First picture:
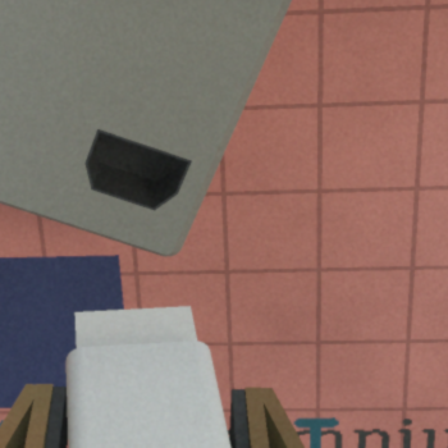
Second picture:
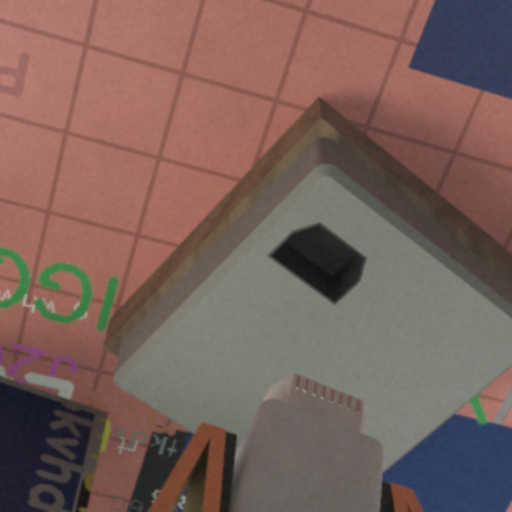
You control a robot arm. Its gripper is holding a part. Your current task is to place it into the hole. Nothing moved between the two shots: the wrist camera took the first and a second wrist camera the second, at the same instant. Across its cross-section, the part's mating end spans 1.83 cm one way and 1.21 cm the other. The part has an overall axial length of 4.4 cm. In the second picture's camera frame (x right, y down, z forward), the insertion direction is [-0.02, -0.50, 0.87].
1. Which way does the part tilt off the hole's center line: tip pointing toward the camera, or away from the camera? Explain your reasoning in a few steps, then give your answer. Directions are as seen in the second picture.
Tip at (315, 411)
20 mm back along its center line: (302, 490)
If it were straight, that would be at (320, 495)
The difference has a component of 5.5 px toward the camera
At about 4.69 px/mm, that's 5.5 / 4.69 = 1.2 mm
Its back end leans asin(1.2 / 20) = 3° that way, so its tip points away from the camera
Answer: Away
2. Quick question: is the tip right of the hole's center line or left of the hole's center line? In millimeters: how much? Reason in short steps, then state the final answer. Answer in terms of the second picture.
Tip at (315, 411), hole at (322, 260)
Gap along the axis ≈ 52.4 mm
Pushed straight in, it lands at (307, 253)
Its miss has a component of 14.6 px left
Scale that way ≈ 4.54 px/mm
Offset = 14.6 / 4.54 = 3.2 mm
Answer: 3.2 mm left
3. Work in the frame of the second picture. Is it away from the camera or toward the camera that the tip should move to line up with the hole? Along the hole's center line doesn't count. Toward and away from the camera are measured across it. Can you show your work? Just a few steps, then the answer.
The second picture: tip at (315, 411), hole at (322, 260)
The first picture: tip at (133, 338), hole at (133, 172)
Let g be the gap along the axis, d the offset away from the second picture's camera, and s the offset to the right in the second picture
s ≈ -3.2 mm
In the second picture it looks 26.0 mm out along the axis: 0.53 g + 0.85 d + 0.01 s = 26.0
In the first picture it looks 26.4 mm out along the axis: 0.5 g - 0.72 d + 0.47 s = 26.4
Solving: g = 52.6 mm, d = -2.2 mm
Answer: Away
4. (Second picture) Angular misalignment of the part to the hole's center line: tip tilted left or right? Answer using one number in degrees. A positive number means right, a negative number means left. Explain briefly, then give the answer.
Tip at (315, 411)
20 mm back along its center line: (302, 490)
If it were straight, that would be at (320, 495)
The difference has a component of 17.6 px left
At about 6.41 px/mm, that's 17.6 / 6.41 = 2.7 mm
Its back end leans asin(2.7 / 20) = 8° that way, so its tip points right
Answer: 8
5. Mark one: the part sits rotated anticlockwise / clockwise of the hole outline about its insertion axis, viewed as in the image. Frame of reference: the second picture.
anticlockwise
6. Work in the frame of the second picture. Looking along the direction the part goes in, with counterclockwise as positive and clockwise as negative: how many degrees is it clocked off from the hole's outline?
19°
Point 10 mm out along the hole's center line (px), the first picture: (130, 198)
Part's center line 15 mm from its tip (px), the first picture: (140, 402)
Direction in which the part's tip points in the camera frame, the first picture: [-0.09, -0.47, 0.88]
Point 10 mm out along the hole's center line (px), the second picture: (324, 285)
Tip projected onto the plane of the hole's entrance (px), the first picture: (152, 175)
